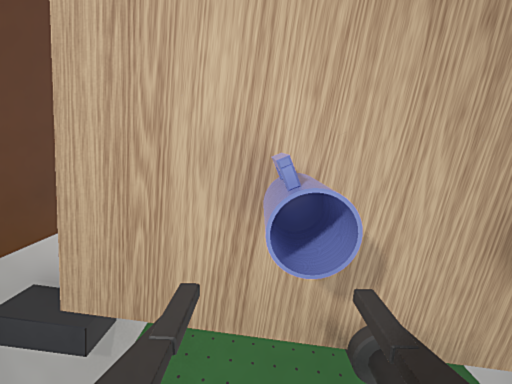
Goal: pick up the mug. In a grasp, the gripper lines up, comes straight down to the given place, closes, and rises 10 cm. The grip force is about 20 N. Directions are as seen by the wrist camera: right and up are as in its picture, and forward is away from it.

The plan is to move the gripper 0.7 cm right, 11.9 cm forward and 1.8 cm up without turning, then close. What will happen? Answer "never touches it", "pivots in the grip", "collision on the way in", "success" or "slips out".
success
